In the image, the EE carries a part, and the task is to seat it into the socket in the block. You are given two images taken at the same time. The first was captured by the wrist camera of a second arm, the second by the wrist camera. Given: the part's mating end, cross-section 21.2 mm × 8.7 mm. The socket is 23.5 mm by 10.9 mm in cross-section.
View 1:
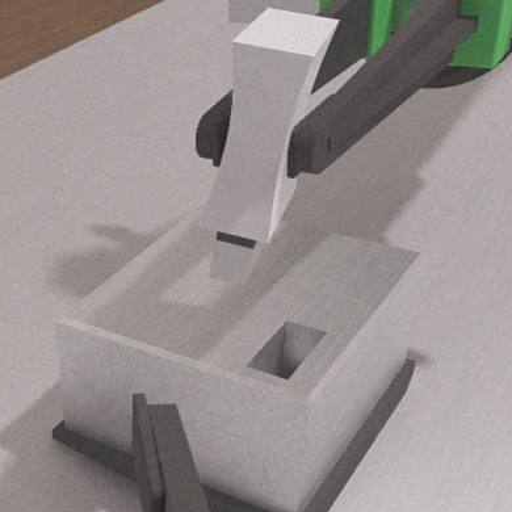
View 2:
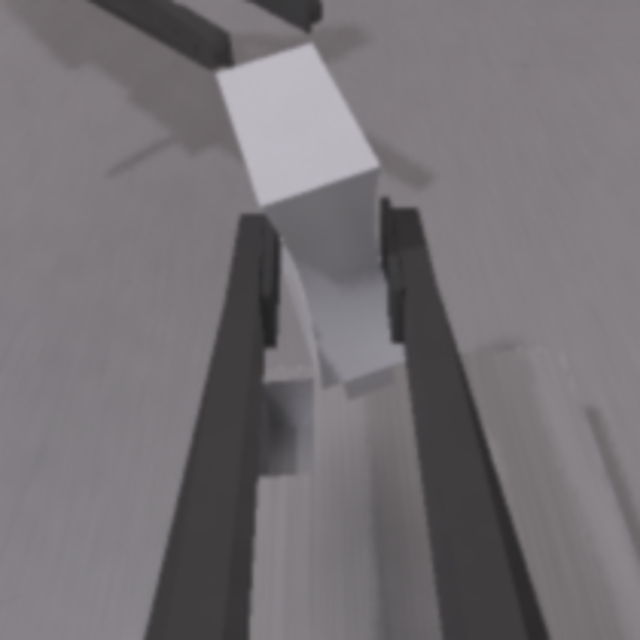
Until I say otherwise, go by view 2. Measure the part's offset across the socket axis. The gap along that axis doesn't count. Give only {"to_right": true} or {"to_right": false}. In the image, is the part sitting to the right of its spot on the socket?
{"to_right": true}

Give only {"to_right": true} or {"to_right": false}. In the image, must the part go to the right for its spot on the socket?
{"to_right": false}

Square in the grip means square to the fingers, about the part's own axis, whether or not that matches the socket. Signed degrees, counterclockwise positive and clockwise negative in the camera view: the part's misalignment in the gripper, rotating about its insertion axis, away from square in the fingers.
14.2°

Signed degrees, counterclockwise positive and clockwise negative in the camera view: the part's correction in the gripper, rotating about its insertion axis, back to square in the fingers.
-14.2°

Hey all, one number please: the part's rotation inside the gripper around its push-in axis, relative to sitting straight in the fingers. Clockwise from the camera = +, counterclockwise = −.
-14.2°

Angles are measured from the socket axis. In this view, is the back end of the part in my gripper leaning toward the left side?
Yes

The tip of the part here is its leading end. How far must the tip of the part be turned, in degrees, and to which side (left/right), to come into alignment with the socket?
7.1 degrees, left

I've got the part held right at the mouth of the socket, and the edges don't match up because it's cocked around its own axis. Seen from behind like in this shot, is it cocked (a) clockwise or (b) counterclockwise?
b

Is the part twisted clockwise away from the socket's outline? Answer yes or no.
No

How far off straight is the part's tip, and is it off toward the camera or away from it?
5.2°, away from the camera

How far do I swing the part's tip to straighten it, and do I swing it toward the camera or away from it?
5.2°, toward the camera

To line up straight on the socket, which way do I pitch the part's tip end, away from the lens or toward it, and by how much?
Toward the lens, 5.2°
